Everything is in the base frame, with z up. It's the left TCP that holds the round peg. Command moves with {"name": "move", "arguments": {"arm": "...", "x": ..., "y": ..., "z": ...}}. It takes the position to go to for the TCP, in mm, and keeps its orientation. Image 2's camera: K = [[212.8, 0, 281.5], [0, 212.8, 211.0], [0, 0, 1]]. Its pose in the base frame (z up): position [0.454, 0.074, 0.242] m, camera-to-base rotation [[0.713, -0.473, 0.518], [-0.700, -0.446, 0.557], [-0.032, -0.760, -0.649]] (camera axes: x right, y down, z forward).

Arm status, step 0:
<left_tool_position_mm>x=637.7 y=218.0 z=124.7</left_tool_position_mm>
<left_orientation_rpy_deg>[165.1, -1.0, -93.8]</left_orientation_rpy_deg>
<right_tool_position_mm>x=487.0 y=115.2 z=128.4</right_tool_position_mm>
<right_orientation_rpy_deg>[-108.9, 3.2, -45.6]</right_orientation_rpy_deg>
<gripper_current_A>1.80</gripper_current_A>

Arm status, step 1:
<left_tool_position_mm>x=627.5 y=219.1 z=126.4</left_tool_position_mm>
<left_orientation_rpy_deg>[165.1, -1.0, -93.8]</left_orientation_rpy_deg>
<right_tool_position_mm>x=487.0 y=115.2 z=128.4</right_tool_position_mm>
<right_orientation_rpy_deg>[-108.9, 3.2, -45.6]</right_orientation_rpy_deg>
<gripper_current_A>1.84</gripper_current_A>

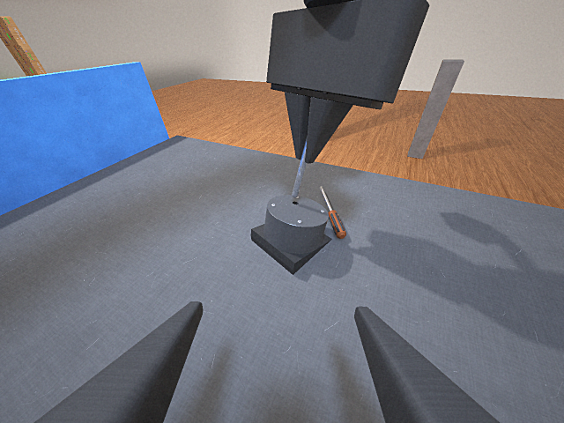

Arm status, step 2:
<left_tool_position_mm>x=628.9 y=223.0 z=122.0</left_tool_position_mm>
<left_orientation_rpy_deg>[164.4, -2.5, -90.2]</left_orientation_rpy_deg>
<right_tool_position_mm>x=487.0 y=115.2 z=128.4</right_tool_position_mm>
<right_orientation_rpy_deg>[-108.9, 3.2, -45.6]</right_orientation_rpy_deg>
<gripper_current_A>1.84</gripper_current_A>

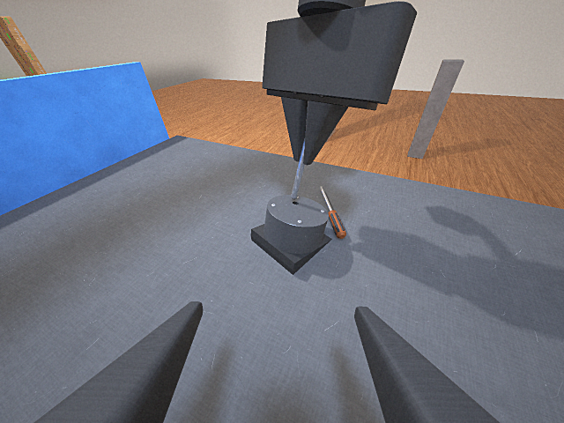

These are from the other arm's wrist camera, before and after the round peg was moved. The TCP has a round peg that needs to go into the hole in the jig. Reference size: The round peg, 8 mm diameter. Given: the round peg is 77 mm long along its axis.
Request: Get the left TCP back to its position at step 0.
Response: {"name": "move", "arguments": {"arm": "left", "x": 637.7, "y": 218.0, "z": 124.7}}
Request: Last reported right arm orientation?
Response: [-108.9, 3.2, -45.6]
